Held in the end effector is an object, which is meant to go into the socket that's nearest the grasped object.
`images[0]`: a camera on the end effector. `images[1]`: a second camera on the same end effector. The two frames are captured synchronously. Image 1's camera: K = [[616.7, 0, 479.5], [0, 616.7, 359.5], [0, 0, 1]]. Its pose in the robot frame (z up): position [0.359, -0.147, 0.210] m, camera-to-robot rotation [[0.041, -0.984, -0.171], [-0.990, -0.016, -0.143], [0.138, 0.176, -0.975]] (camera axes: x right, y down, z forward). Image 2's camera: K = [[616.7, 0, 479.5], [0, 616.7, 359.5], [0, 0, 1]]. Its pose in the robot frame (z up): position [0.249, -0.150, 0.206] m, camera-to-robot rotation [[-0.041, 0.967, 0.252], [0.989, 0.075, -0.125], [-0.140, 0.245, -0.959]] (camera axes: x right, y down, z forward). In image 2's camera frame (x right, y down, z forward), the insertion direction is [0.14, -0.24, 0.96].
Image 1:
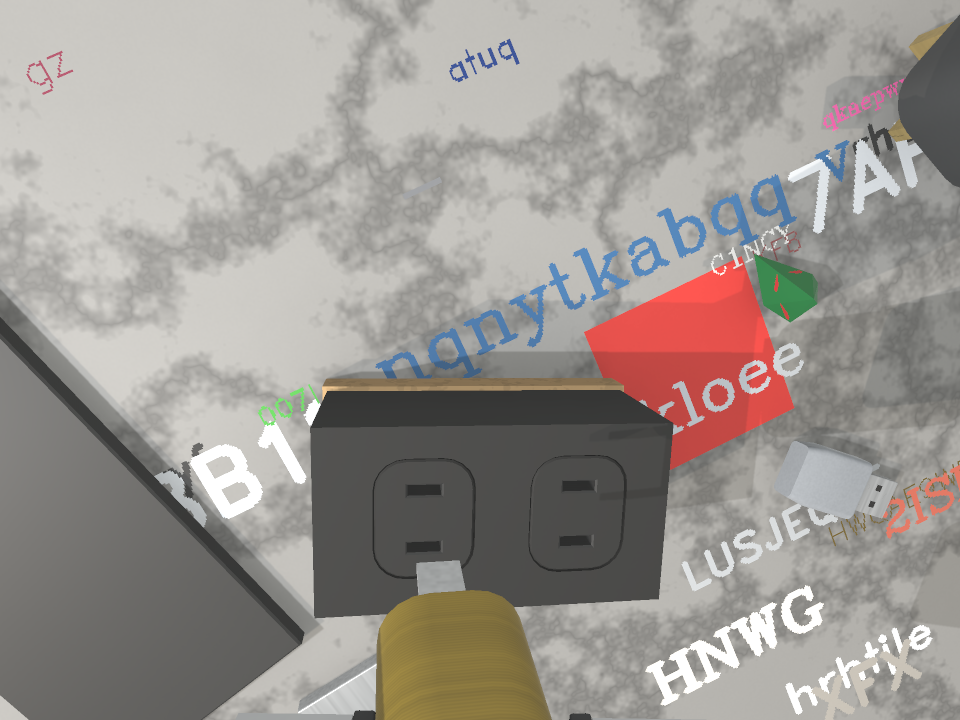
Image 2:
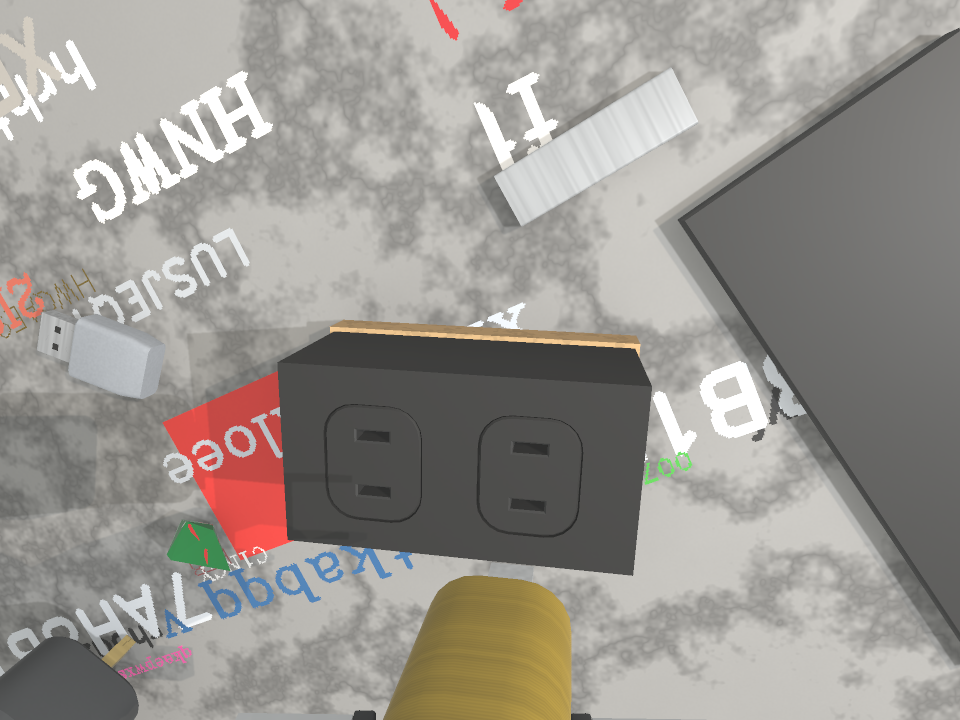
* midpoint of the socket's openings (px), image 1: [424, 519]
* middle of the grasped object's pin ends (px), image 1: [437, 601]
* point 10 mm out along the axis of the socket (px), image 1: [427, 541]
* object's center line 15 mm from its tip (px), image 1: [447, 677]
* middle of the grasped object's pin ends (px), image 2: [511, 607]
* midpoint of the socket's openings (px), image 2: [528, 477]
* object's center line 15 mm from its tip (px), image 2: [499, 672]
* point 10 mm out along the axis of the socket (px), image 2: [525, 500]
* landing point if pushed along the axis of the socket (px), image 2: [527, 494]
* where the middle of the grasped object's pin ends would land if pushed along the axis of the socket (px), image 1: [424, 502]

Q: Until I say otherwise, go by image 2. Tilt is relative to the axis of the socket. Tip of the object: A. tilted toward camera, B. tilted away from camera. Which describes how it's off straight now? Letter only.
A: B

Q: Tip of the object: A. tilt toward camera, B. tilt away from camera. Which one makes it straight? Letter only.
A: A

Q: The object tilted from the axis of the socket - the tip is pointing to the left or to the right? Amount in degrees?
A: 1° right

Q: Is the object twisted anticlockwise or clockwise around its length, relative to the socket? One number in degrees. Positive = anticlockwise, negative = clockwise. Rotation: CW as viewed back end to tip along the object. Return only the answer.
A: 1

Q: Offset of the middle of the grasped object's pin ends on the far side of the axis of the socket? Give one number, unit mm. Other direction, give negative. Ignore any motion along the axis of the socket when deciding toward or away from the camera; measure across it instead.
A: 3.8

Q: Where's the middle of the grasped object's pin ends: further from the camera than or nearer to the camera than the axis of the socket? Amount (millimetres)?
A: 3.8 mm further
